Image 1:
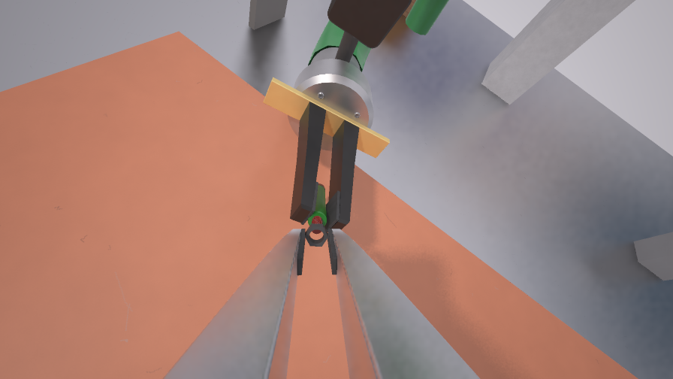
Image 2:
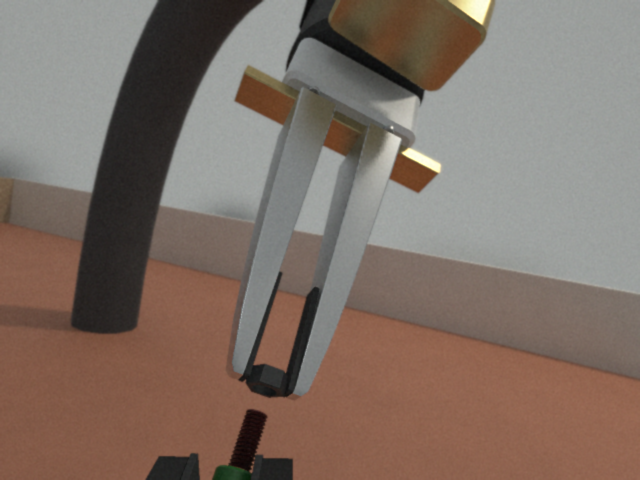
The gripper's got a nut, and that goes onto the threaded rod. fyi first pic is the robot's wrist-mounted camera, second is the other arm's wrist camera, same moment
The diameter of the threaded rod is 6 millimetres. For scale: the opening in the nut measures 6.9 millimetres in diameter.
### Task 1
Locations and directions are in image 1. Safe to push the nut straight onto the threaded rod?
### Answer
Yes. It's lined up and straight, so slide it straight on.
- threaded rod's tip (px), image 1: [316, 228]
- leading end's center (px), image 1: [316, 233]
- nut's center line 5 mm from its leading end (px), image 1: [316, 236]
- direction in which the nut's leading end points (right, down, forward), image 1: [-0.08, -0.17, 0.98]
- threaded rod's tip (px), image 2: [257, 413]
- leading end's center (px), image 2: [264, 390]
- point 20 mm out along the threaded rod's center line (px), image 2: [279, 343]
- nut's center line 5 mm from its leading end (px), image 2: [269, 372]
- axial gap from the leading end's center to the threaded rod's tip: 6.1 mm
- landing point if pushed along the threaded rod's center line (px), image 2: [257, 413]
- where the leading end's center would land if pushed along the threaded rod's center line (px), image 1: [316, 229]
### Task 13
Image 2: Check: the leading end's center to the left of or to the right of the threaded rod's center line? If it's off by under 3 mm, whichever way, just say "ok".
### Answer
ok
